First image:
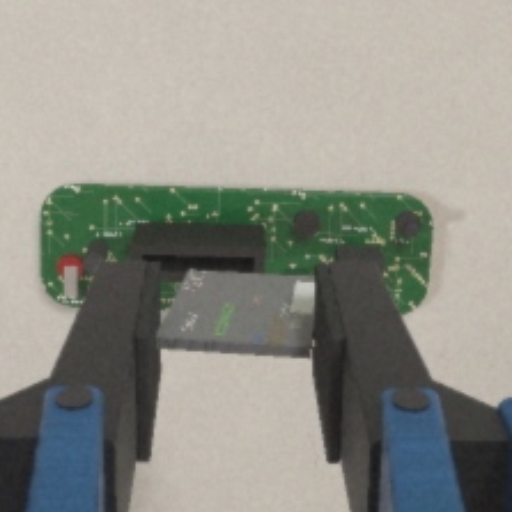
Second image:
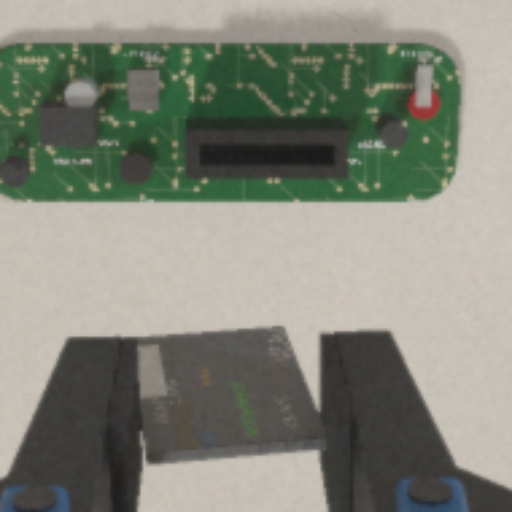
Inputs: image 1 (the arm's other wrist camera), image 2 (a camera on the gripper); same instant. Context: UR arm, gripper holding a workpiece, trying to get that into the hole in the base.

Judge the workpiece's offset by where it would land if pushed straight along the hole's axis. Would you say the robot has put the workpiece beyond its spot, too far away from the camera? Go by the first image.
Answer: No
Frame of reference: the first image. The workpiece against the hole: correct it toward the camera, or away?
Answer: away
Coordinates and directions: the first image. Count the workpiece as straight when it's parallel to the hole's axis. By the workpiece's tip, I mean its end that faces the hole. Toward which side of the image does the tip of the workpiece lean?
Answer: Right
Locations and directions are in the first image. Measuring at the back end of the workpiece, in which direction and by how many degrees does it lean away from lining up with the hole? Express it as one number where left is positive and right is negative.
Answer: +7.4°
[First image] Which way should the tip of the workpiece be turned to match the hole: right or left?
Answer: Left
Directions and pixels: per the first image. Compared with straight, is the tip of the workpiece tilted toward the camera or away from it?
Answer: The tip is tilted 6.0° away from the camera.
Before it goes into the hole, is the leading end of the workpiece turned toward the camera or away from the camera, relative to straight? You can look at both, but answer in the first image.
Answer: away
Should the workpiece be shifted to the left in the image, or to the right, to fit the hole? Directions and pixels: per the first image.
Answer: It should be shifted to the left.
